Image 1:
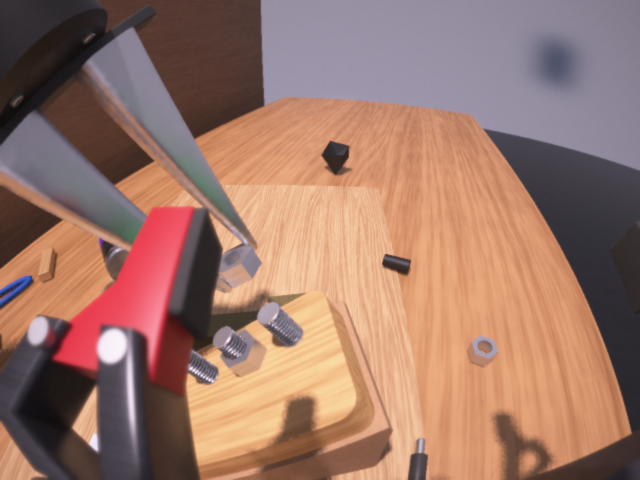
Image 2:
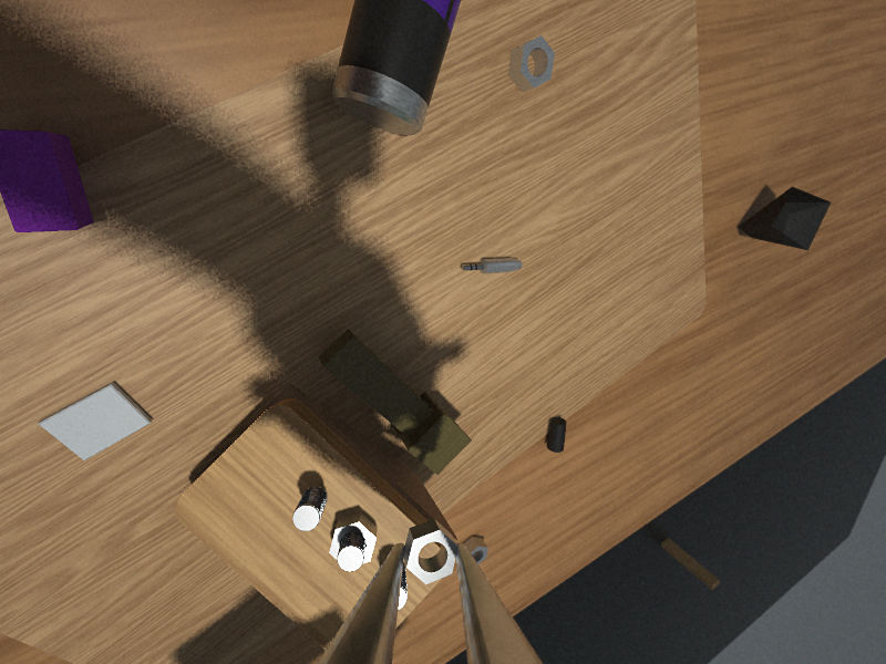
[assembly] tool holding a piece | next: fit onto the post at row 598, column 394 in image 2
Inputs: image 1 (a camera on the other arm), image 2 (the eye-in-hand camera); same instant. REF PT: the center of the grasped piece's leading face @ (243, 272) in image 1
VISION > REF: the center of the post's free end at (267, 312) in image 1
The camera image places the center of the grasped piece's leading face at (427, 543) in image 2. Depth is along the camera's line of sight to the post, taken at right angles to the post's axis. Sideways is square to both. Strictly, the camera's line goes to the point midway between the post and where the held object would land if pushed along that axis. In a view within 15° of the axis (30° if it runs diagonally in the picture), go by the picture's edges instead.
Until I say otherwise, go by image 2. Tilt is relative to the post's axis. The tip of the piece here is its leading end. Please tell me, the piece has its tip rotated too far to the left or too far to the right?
Too far to the left.

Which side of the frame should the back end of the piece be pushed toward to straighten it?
Left

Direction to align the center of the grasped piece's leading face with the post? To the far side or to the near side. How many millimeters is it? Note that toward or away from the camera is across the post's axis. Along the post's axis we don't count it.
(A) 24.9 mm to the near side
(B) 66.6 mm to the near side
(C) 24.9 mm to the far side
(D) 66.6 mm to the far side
C
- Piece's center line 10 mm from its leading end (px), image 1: (232, 257)
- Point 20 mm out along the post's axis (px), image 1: (239, 285)
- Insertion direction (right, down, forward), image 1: [0.48, 0.67, 0.57]
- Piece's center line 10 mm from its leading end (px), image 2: (432, 556)
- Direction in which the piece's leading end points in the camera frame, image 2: [-0.22, -0.01, 0.98]
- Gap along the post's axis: 5.7 mm
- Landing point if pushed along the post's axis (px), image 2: (426, 537)
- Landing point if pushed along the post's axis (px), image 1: (250, 279)
